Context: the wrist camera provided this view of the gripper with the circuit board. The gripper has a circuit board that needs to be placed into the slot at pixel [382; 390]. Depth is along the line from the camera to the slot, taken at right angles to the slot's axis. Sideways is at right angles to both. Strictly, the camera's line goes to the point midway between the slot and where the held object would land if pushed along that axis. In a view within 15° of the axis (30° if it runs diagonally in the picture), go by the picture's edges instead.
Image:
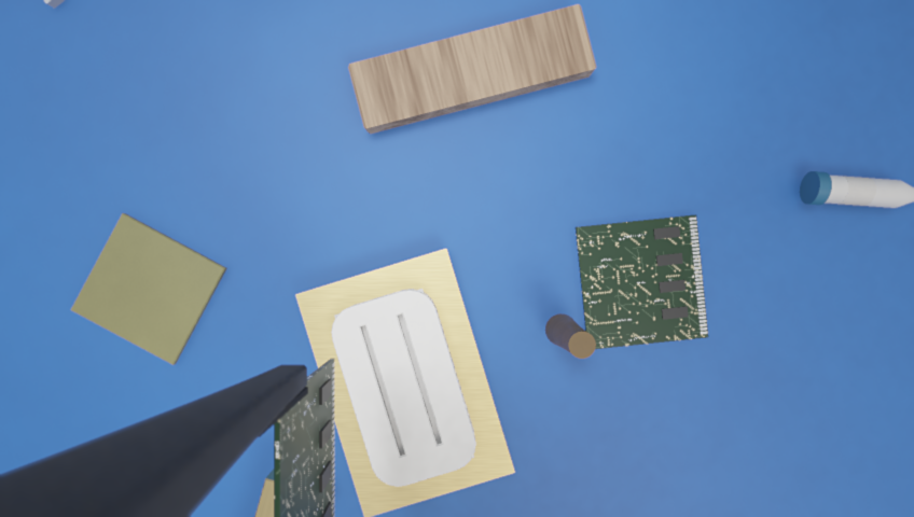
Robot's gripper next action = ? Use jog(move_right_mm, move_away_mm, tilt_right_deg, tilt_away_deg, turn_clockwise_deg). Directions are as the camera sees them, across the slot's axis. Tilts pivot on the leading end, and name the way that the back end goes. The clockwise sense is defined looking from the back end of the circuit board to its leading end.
jog(6.1, -7.3, 0, 0, -17)
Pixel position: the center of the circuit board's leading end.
(332, 448)
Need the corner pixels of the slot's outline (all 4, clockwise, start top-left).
(360, 327), (365, 325), (404, 454), (399, 455)
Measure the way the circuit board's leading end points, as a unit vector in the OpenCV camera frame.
[0.00, 0.00, 1.00]
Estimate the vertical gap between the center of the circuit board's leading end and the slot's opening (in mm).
70.7
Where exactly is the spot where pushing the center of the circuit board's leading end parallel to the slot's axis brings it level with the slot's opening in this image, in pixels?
(364, 397)
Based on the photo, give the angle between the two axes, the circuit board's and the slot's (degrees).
0.7
